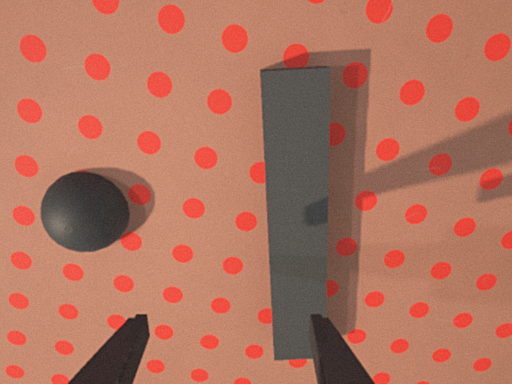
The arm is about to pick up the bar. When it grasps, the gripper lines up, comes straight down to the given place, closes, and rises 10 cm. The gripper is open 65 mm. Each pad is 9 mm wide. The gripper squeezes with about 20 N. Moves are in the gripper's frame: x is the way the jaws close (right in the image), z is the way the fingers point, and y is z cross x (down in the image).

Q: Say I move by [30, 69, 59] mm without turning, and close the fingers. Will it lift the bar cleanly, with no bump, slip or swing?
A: Yes

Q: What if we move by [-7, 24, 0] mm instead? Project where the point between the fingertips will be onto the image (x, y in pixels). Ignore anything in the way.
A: [214, 368]
